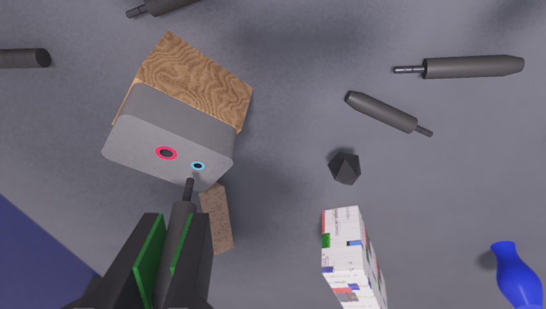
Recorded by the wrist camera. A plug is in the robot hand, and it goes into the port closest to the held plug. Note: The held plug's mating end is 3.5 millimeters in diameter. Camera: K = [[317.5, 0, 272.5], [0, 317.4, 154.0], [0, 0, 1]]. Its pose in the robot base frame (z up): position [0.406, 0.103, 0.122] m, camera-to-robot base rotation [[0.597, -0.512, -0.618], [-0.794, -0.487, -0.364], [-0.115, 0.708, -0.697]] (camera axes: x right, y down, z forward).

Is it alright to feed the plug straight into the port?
No. Shift the plug 2 mm right and 1 mm towards the camera. Then slide it straight in.
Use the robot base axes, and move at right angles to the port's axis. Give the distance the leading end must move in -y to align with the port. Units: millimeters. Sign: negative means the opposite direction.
1
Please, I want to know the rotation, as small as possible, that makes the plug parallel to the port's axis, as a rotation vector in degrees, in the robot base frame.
[0, 0, 0]
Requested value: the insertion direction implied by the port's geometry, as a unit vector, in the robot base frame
[0.00, 0.14, -0.99]
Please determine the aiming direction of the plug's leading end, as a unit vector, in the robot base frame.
[0.00, 0.14, -0.99]
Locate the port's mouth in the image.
(197, 165)
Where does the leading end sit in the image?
(190, 178)
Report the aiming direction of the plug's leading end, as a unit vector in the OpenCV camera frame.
[0.00, -0.77, 0.64]
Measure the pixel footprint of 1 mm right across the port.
2.3
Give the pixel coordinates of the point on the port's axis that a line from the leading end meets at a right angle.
(195, 178)
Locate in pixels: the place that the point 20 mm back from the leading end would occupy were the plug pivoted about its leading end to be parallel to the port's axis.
(182, 220)
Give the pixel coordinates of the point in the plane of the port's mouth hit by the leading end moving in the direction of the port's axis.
(193, 166)
